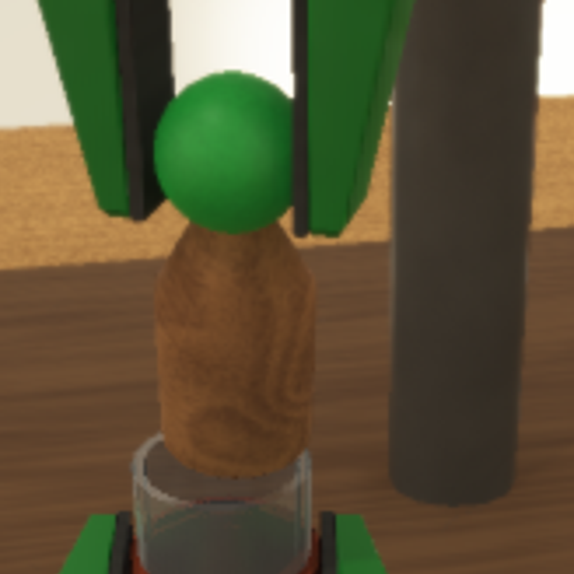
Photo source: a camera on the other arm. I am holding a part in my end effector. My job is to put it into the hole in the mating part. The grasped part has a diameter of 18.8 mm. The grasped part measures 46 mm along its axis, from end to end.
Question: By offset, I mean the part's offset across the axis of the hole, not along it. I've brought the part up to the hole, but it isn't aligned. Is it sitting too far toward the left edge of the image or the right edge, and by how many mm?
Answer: The right edge, 2.1 mm

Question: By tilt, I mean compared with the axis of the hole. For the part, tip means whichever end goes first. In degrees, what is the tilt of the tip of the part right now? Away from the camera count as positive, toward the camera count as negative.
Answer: +8.7°

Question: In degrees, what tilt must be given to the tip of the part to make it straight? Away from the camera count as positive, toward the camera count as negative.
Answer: -8.7°

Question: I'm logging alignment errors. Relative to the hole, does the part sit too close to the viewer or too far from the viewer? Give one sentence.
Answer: It sits too close to the viewer.

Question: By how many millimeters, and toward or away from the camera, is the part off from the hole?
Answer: 2.2 mm toward the camera.

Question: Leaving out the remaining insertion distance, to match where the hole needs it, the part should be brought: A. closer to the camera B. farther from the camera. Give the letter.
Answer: B
